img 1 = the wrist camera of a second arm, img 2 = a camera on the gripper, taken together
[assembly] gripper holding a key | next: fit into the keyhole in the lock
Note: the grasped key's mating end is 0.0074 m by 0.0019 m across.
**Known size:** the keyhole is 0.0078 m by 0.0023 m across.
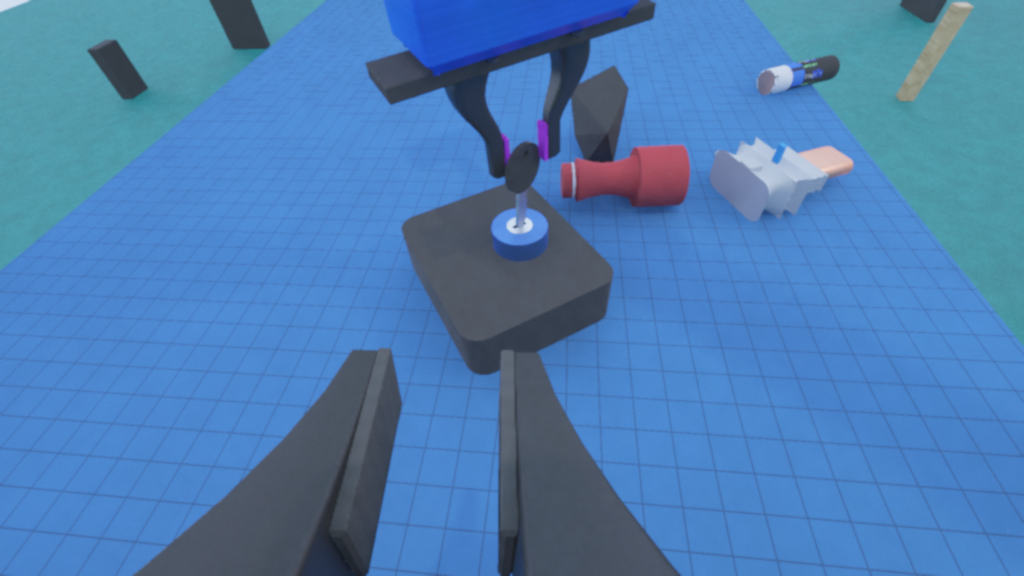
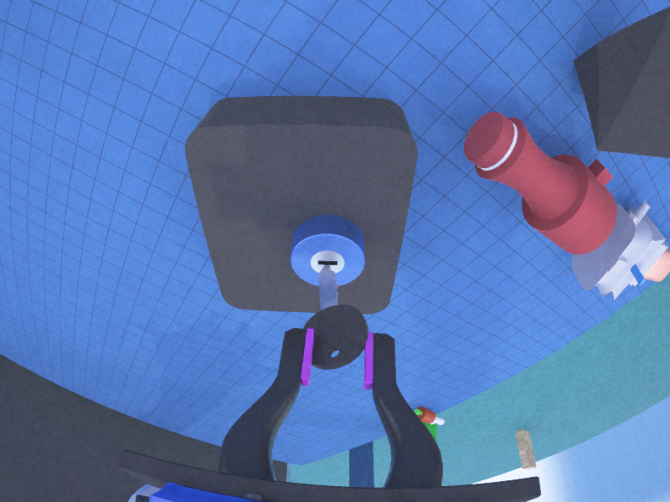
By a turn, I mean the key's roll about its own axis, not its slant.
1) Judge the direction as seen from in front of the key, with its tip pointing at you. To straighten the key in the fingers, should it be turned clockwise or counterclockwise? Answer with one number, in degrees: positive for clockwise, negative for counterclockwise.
-24.2

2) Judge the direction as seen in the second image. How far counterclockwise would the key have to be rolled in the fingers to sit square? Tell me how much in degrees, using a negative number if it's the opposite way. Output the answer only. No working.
-24.2

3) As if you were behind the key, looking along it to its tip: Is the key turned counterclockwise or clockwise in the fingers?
counterclockwise

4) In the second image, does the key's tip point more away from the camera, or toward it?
away
